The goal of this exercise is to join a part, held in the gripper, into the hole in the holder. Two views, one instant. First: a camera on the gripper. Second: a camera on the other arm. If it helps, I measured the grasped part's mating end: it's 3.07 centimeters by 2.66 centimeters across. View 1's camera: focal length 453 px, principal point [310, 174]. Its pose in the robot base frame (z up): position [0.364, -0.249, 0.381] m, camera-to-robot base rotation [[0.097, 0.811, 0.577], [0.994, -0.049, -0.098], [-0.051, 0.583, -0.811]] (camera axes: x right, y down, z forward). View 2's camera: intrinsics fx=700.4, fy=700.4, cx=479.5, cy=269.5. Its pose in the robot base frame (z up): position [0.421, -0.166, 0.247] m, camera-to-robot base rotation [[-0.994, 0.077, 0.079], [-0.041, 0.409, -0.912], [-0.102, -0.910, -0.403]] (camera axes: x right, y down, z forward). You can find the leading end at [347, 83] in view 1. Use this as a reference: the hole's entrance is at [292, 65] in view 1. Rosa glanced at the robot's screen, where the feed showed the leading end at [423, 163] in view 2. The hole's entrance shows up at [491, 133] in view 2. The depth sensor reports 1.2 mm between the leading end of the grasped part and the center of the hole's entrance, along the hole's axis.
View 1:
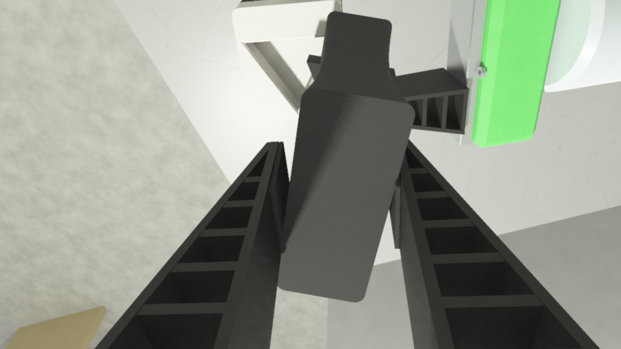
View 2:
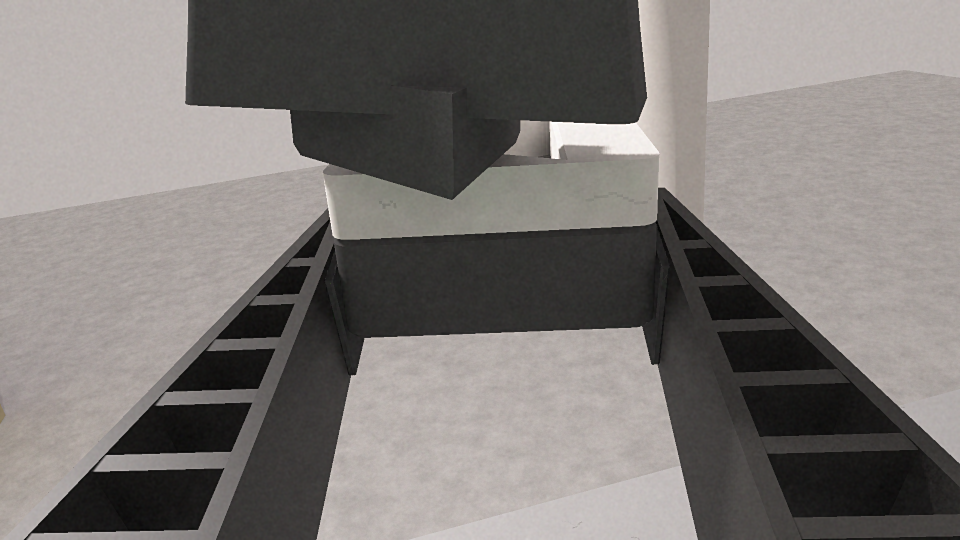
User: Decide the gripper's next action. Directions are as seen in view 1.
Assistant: Swing the part's back end 2 deg right and 3 deg to the far side, pivoting on its leading end. Twist it 13 deg counterclockwise, as seen from its back end. Shift the part 20.9 mm left and 3.8 mm to the near side. Then slide it straight in.
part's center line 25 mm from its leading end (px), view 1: [345, 109]
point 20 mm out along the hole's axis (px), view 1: [286, 86]
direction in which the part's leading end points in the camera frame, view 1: [0.10, -0.50, 0.86]
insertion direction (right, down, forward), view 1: [0.06, -0.55, 0.83]
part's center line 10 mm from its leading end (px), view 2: [420, 80]
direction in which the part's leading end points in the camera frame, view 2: [0.00, 0.93, 0.37]
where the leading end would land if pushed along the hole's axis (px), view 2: [424, 172]
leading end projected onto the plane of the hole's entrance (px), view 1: [347, 82]
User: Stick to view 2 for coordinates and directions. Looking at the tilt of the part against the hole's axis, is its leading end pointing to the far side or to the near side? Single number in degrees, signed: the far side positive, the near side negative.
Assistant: -1
